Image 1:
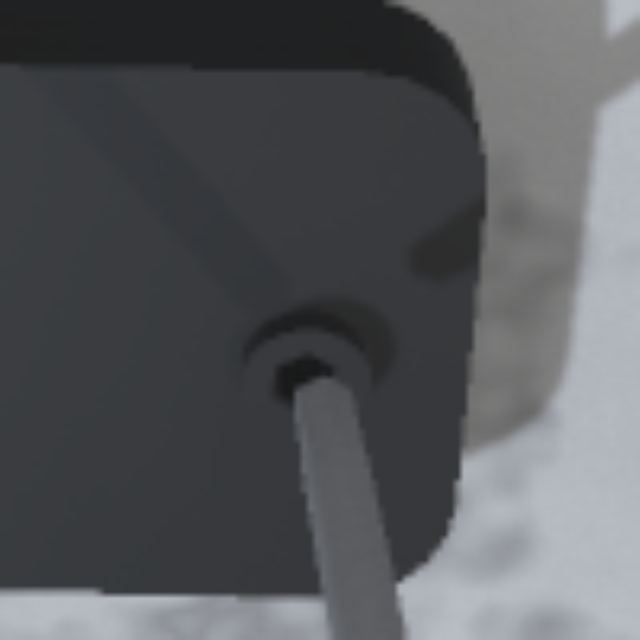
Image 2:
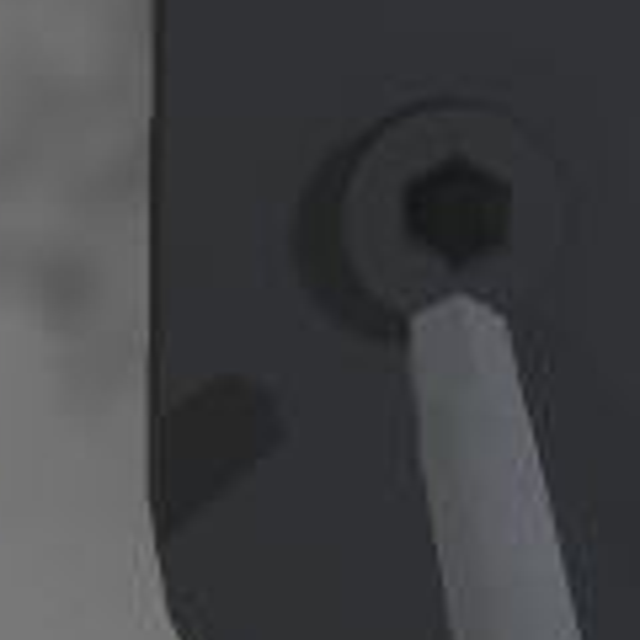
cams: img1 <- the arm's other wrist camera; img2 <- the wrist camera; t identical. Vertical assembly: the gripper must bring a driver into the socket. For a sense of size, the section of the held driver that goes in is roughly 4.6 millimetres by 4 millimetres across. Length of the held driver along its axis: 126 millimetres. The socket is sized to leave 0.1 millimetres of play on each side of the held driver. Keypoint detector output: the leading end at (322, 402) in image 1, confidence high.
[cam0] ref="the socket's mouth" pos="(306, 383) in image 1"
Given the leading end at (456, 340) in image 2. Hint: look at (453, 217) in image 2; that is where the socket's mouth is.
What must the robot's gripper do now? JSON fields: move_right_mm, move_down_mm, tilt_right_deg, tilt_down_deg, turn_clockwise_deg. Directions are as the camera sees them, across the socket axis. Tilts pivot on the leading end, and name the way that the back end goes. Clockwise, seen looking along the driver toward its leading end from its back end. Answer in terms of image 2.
{"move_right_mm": 0.7, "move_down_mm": -3.8, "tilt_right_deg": 1, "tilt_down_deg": -11, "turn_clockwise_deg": 0}
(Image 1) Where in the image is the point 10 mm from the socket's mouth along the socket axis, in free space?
(312, 462)
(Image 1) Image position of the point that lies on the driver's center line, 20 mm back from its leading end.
(346, 525)
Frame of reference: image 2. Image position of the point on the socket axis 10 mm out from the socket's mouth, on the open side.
(480, 262)
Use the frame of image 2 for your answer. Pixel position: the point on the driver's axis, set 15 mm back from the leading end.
(486, 493)
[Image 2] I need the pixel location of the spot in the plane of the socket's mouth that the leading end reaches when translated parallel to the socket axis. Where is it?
(436, 302)
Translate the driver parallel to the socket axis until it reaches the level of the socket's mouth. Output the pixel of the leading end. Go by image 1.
(317, 342)
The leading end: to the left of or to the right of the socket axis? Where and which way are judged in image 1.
right
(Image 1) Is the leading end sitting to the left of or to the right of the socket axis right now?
right
